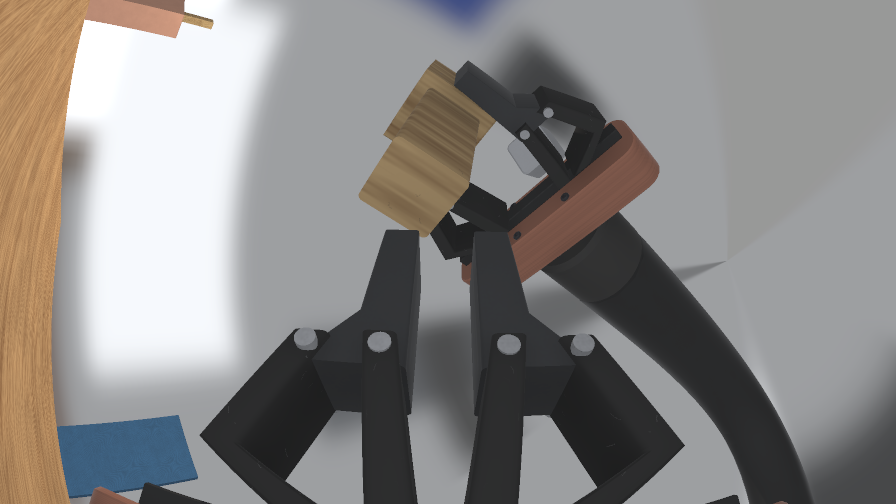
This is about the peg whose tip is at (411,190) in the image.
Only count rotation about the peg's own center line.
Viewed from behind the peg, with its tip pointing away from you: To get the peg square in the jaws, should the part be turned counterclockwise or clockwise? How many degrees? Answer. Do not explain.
6° counterclockwise
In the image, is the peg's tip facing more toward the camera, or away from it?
toward
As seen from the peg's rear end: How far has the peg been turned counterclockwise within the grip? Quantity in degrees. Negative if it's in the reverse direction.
-6
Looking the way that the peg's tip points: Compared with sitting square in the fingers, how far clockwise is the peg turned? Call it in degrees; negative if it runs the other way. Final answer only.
+6
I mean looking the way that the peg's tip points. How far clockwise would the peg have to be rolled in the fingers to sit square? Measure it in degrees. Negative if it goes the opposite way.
-6
